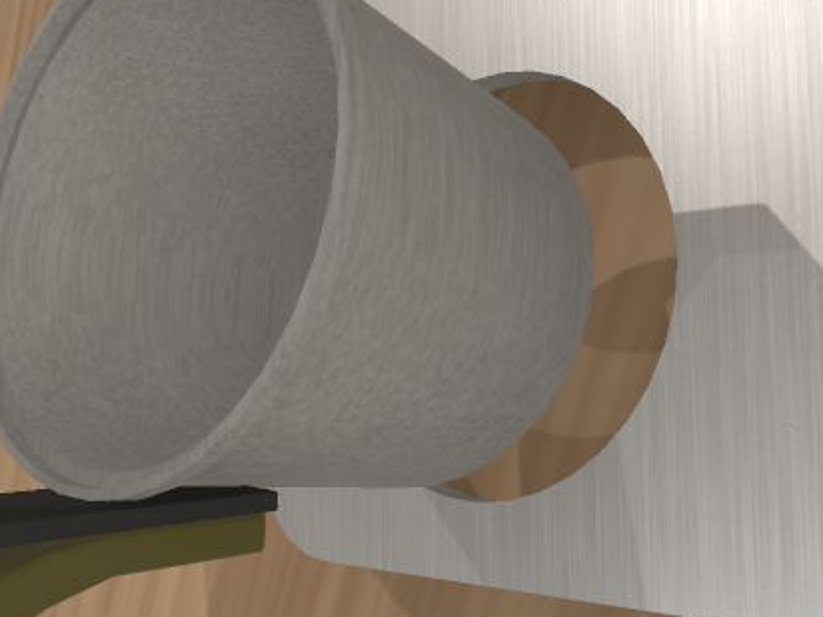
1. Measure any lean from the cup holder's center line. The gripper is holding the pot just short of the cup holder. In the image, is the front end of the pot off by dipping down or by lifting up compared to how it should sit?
down
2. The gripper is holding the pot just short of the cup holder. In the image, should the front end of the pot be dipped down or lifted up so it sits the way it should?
up
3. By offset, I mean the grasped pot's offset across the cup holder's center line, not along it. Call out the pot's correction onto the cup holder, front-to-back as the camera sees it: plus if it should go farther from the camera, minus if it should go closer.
+3.1 mm
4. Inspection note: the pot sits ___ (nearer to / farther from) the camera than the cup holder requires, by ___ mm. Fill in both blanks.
Nearer to, 3.1 mm
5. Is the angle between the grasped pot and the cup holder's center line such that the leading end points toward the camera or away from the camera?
Away
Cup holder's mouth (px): (474, 286)
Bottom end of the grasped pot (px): (408, 290)
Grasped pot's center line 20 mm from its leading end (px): (303, 256)
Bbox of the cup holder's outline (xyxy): [333, 72, 675, 501]
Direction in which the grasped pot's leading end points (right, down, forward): [0.69, 0.15, 0.71]
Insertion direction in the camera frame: [0.78, 0.07, 0.62]
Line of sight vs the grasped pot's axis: 38°
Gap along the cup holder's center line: 16.2 mm
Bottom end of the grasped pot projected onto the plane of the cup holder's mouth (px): (489, 303)
